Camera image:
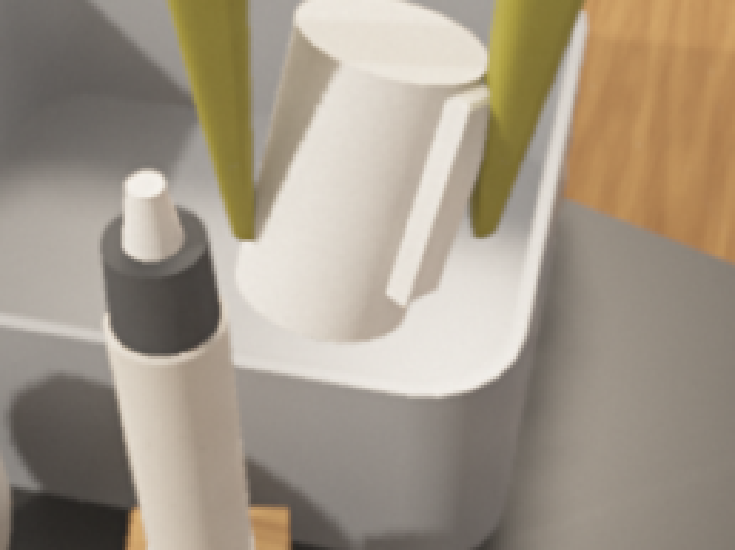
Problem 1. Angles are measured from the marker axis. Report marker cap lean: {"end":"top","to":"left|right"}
{"end":"top","to":"right"}
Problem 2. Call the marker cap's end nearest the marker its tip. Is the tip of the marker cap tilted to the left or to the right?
The tip is tilted to the left.
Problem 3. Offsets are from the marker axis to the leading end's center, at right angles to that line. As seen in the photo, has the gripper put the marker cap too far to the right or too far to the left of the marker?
It has put it too far to the right.
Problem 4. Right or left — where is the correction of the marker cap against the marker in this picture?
Left
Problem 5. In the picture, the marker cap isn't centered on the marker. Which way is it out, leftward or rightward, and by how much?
Rightward, 19.0 mm
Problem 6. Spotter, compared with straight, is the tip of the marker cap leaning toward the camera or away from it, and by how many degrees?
Toward the camera, 9.8°
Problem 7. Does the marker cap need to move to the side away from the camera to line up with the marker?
Yes
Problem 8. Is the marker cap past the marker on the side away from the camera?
No
